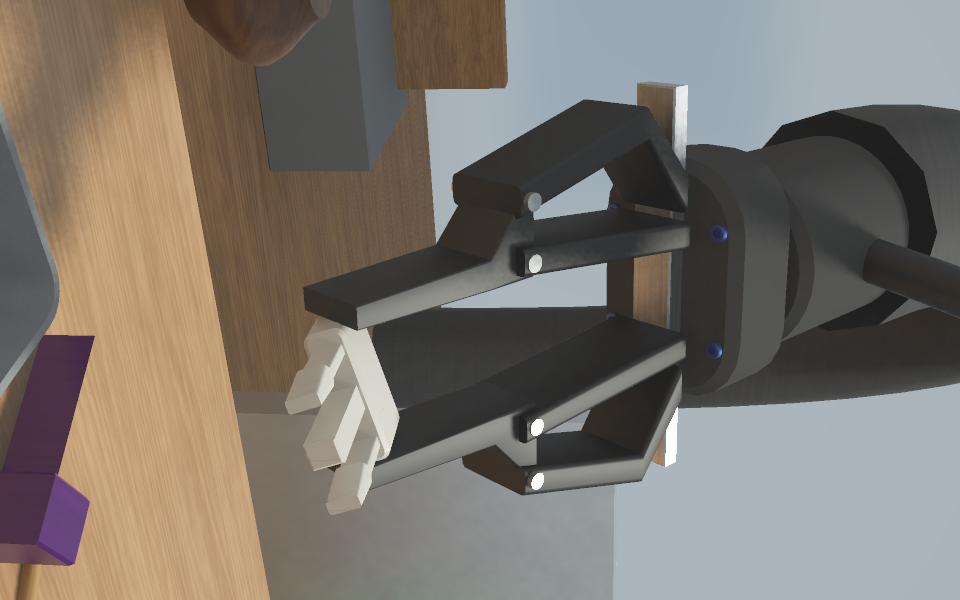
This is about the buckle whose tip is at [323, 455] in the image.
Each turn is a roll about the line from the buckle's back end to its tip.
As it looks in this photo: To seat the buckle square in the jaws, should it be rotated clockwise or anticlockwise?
Clockwise
